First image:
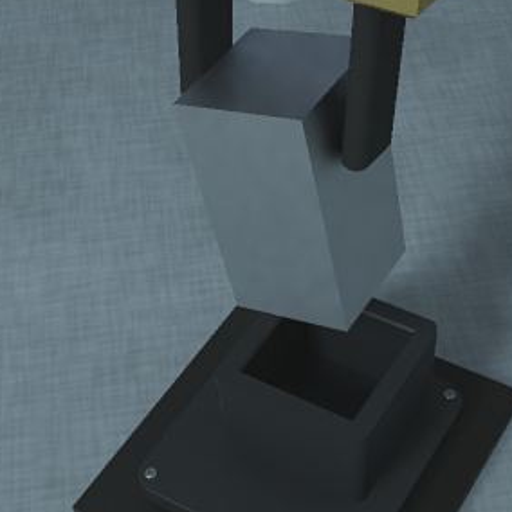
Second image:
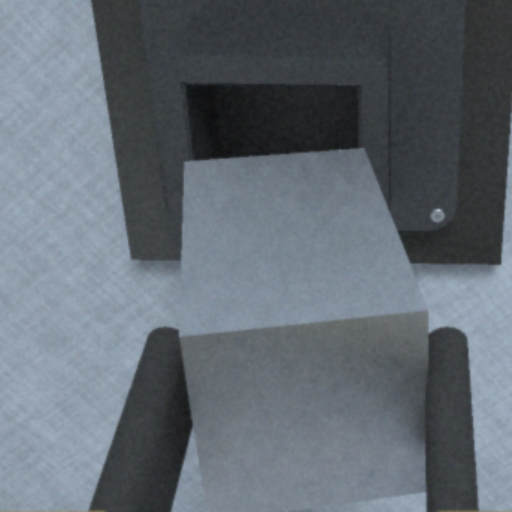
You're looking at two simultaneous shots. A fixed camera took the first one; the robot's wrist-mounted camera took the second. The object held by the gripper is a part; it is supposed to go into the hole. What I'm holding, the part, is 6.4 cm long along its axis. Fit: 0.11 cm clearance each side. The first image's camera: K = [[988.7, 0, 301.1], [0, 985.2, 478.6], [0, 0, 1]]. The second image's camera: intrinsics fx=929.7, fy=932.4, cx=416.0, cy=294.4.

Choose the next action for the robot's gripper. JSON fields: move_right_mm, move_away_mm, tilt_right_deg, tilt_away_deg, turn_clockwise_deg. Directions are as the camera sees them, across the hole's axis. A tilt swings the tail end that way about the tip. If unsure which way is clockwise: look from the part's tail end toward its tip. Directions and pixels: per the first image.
{"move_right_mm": 1.1, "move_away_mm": -6.3, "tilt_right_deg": 9, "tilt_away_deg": -7, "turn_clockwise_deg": 1}
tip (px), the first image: (321, 277)
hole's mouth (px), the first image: (327, 350)
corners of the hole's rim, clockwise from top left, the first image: (304, 288), (412, 330), (352, 418), (240, 370)
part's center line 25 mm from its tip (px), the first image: (305, 205)
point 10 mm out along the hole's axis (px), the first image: (326, 328)
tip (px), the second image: (282, 234)
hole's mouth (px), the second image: (276, 168)
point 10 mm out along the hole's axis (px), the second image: (270, 185)
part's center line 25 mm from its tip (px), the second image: (292, 294)
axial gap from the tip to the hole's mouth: 25 mm
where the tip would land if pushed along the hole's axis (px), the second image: (295, 188)
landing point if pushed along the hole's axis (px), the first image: (323, 334)
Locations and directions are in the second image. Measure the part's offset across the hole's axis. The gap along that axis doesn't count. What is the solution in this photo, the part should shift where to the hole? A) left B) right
A
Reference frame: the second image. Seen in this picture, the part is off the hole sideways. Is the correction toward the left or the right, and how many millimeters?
Toward the left, 5 mm
